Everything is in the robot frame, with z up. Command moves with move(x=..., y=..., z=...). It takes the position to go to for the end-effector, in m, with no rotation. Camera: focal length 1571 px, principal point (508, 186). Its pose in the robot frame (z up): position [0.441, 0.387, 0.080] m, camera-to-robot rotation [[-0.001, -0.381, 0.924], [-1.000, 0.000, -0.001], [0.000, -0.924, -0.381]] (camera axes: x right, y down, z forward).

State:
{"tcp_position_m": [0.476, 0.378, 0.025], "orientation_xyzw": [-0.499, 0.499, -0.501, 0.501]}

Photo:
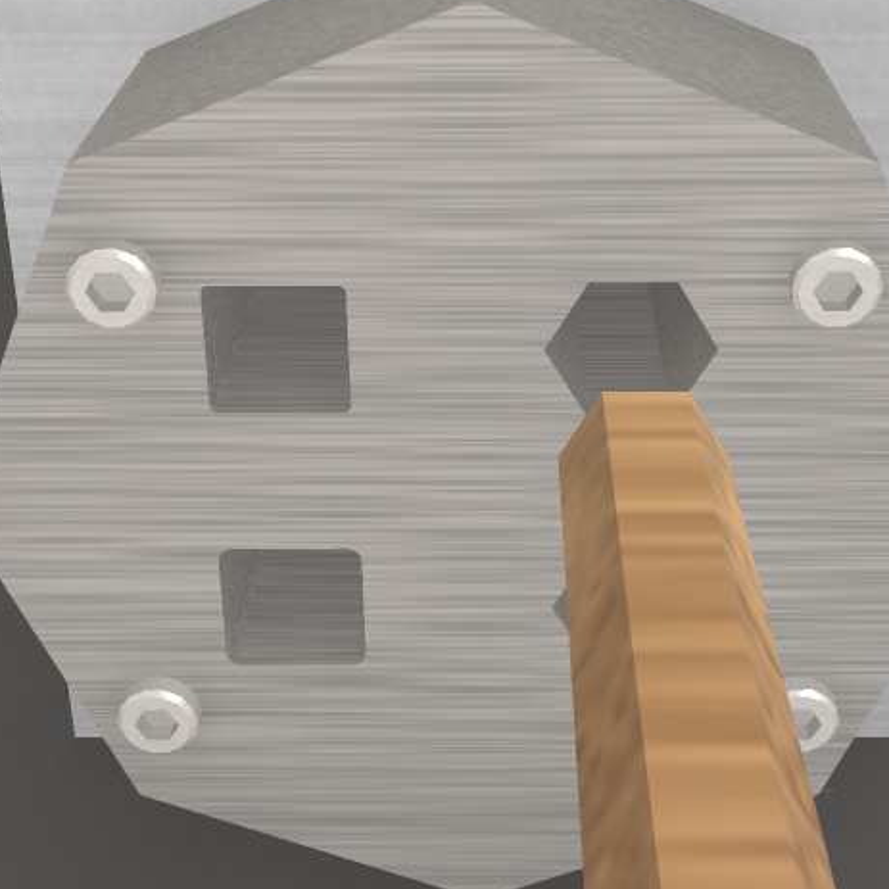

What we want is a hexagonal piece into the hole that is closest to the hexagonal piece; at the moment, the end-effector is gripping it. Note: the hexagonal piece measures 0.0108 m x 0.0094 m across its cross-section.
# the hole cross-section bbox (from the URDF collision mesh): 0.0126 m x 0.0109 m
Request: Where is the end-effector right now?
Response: [0.476, 0.378, 0.025]

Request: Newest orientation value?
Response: [-0.499, 0.499, -0.501, 0.501]

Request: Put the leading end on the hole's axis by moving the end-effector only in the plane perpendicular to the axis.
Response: move(x=0.476, y=0.378, z=0.025)
